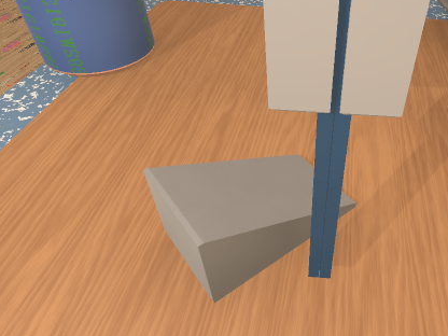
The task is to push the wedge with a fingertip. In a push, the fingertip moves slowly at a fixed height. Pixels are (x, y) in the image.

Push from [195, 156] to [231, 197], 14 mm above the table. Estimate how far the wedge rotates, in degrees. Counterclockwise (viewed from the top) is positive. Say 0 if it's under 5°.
0
